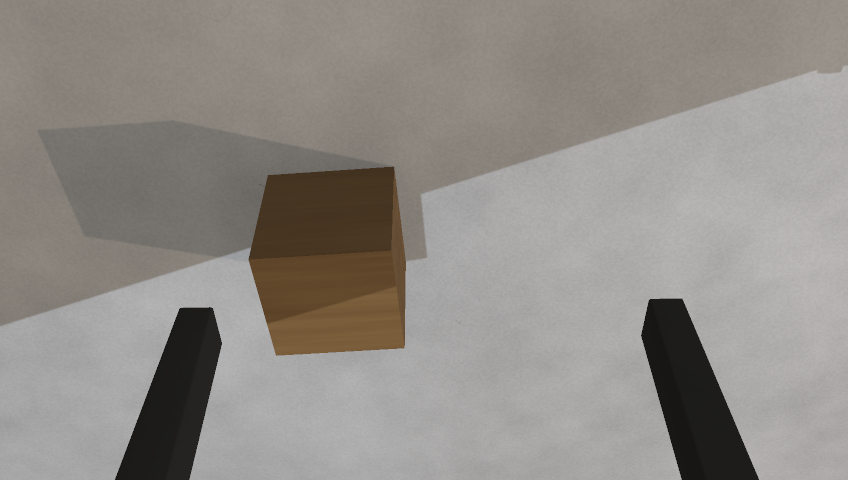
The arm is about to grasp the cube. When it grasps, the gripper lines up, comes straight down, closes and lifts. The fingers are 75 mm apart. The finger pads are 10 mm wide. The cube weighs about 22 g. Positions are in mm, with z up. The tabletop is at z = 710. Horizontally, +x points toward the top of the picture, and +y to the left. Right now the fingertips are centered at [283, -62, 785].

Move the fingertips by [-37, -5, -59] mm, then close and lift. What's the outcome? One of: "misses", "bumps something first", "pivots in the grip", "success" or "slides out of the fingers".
bumps something first

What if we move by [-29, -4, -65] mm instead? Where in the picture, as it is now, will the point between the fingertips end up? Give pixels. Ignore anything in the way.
[440, 219]

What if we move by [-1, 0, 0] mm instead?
[430, 327]

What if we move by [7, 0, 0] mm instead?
[431, 293]

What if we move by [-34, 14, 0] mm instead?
[360, 441]

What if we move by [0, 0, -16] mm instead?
[429, 261]

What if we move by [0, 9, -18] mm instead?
[382, 254]
